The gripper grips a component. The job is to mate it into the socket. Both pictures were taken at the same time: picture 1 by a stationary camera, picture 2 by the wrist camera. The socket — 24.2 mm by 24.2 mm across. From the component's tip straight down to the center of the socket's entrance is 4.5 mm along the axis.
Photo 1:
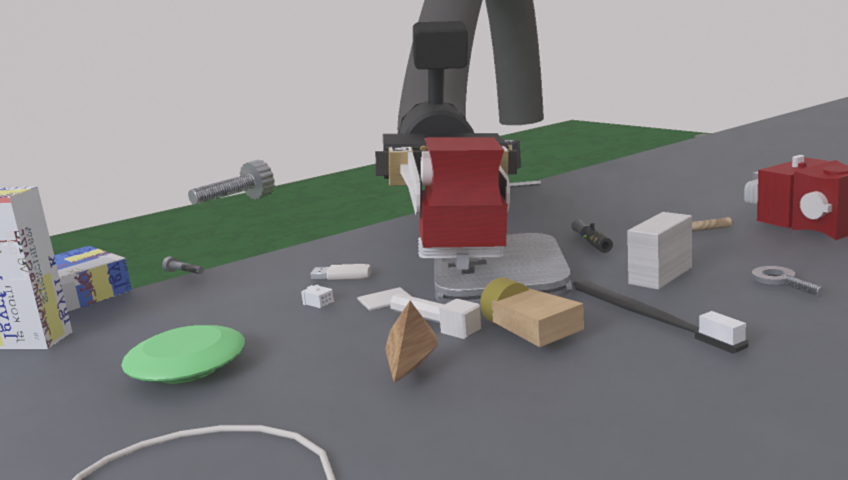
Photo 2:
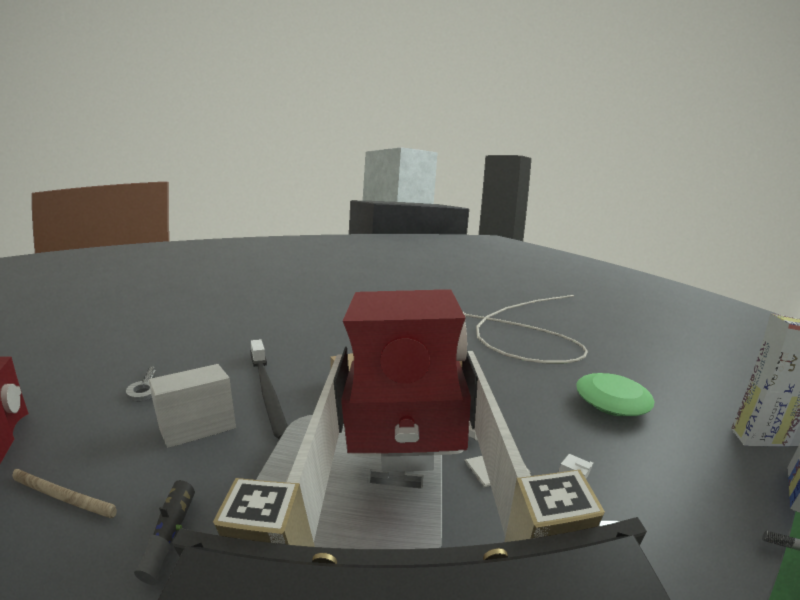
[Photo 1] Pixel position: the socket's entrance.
[467, 267]

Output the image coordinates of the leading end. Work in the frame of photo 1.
[460, 263]

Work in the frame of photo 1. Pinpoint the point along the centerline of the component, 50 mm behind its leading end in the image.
[462, 187]

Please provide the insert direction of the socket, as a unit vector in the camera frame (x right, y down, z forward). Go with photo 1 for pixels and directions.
[0.09, 0.95, 0.29]

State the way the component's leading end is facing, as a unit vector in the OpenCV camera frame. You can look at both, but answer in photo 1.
[-0.01, 0.96, 0.30]

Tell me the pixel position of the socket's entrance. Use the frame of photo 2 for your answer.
[397, 468]

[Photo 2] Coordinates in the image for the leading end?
[407, 456]

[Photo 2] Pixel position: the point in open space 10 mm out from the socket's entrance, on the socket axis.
[398, 452]

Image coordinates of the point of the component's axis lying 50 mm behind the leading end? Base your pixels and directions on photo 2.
[405, 364]

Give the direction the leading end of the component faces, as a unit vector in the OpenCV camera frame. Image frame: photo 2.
[0.03, 0.96, 0.27]

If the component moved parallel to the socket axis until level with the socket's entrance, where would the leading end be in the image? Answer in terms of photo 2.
[406, 463]

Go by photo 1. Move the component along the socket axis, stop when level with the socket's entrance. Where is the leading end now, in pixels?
[461, 270]

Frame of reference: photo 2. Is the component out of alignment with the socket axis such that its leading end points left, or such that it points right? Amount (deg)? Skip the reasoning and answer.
right, 6 degrees

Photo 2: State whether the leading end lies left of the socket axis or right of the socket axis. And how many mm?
right, 4.4 mm

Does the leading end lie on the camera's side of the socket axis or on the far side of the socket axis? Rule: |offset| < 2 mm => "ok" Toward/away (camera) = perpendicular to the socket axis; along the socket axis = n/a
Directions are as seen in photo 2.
far side

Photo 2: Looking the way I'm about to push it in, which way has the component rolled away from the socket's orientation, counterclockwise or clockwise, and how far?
Counterclockwise, 5°.

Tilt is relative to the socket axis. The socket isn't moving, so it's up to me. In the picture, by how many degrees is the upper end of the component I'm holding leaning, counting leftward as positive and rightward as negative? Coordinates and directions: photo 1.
-6°

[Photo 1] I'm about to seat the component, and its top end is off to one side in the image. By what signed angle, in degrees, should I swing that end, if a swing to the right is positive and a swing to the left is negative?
-6°
